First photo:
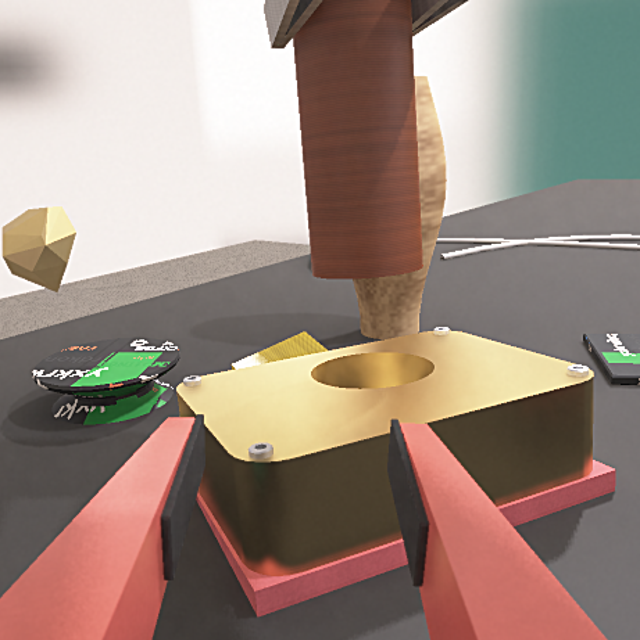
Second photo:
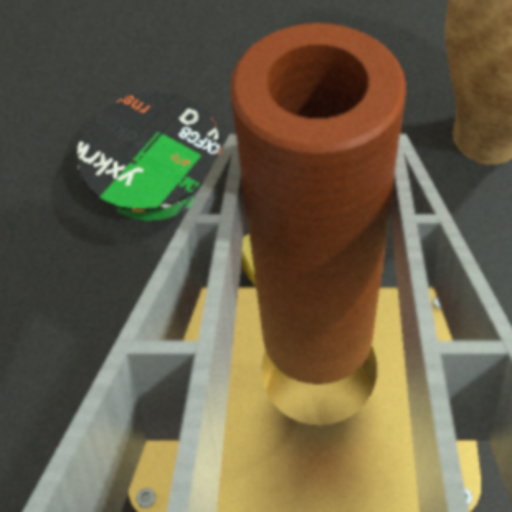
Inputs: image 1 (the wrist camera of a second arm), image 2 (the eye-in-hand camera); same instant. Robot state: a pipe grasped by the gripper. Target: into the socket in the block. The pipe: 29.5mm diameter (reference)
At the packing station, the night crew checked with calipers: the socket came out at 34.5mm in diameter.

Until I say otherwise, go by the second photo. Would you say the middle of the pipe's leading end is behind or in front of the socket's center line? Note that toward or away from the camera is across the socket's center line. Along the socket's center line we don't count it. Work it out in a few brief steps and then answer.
The second photo: tip at [317, 331], socket at [319, 366]
The first photo: tip at [367, 270], socket at [371, 368]
Let g be the gap along the axis, d the offset away from the second photo's camera, and s the offset to the right in the second photo
s ≈ -0.4 mm
In the second photo it looks 9.2 mm out along the axis: 0.39 g + 0.92 d = 9.2
In the first photo it looks 26.5 mm out along the axis: 0.96 g + 0.26 d + 0.14 s = 26.5
Solving: g = 28.2 mm, d = -2.0 mm
So: in front
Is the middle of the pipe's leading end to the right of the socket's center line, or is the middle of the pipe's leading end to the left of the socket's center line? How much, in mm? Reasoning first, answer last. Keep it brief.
Tip at [317, 331], socket at [319, 366]
Gap along the axis ≈ 28.2 mm
Pushed straight in, it lands at [318, 372]
Its miss has a component of 1.4 px to the left
Scale that way ≈ 3.38 px/mm
Offset = 1.4 / 3.38 = 0.4 mm
So: left, 0.4 mm
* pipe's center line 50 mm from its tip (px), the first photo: [354, 72]
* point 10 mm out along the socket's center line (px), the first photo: [369, 334]
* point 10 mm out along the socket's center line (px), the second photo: [319, 352]
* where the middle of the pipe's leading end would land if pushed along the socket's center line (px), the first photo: [373, 370]
